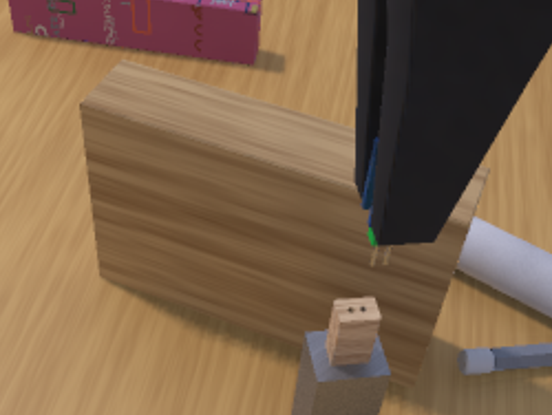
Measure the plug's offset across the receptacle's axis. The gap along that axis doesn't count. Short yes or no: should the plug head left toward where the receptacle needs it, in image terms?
Yes

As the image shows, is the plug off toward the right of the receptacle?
Yes

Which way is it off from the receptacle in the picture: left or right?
Right
